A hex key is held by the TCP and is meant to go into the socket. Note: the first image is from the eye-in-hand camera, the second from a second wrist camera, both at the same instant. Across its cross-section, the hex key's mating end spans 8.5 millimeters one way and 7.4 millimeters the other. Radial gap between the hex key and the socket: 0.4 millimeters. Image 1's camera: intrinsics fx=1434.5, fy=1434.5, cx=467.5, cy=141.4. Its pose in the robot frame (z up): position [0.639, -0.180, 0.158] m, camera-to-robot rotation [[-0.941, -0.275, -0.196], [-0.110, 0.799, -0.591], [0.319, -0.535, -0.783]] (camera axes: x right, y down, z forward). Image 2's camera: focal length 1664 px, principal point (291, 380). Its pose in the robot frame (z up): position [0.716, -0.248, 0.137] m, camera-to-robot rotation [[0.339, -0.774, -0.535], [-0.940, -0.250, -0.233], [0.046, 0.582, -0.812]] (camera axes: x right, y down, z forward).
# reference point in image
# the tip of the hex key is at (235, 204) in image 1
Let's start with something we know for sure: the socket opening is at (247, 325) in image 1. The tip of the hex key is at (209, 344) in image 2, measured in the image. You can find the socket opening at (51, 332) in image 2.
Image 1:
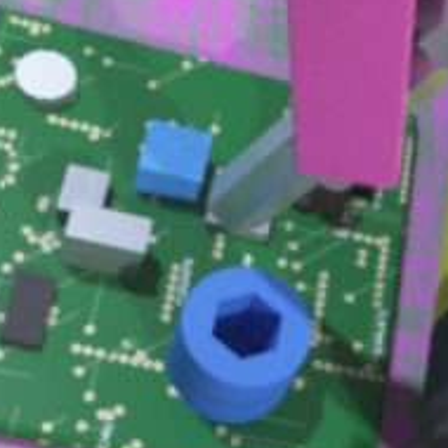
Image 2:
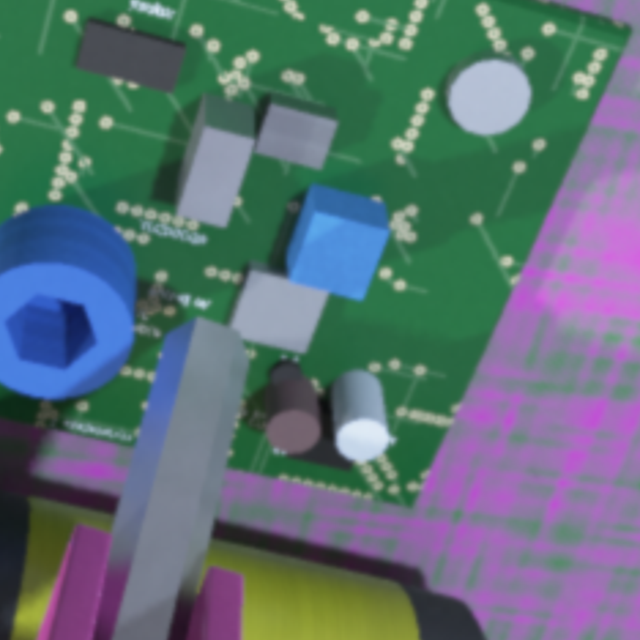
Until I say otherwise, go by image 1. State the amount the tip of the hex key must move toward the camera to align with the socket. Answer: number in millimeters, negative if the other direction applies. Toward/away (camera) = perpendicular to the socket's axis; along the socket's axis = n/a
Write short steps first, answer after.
Image 1: tip at (235, 204), socket at (247, 325)
Image 2: tip at (209, 344), socket at (51, 332)
Let g be the gap along the axis, d the offset away from image 1's camera, and s the offset to the right in image 1
s ≈ -7.2 mm
In image 1 it looks 13.1 mm out along the axis: 0.47 g + 0.88 d + 0.04 s = 13.1
In image 2 it looks 15.3 mm across the axis (right is positive): 0.96 d - 0.29 s = 15.3
Solving: g = 2.7 mm, d = 13.8 mm
=> +13.8

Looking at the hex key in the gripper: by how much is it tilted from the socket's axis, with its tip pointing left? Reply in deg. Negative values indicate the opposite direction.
+15

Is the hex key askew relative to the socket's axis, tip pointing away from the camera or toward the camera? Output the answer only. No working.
Away

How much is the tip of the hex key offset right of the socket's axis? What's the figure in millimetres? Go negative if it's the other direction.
-7.2
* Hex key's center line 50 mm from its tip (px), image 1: (435, 40)
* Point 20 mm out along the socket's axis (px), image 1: (283, 247)
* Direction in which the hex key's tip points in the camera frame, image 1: [-0.52, 0.36, 0.77]
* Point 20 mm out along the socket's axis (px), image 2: (35, 458)
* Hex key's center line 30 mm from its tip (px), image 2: (146, 592)
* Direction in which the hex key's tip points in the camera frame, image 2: [0.14, -0.72, 0.68]
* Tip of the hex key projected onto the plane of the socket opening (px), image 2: (208, 329)
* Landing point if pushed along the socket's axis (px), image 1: (231, 215)

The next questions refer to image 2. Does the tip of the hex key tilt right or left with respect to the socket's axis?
Right

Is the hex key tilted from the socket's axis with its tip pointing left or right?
Right
